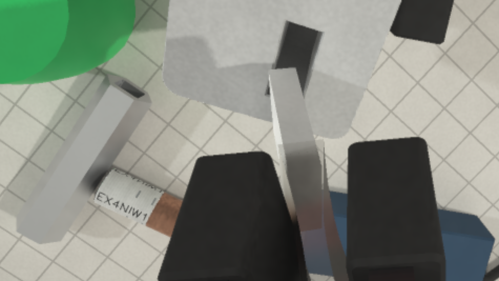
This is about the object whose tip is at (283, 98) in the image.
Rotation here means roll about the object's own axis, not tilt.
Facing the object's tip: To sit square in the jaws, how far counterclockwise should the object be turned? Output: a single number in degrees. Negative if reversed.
-10
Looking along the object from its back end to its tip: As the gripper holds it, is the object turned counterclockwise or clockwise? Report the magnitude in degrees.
10 degrees clockwise
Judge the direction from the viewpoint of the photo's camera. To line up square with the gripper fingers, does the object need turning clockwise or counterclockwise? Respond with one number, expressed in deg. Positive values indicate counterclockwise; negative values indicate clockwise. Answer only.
10
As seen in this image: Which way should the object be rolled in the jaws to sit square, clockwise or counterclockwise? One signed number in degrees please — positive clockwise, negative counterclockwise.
-10
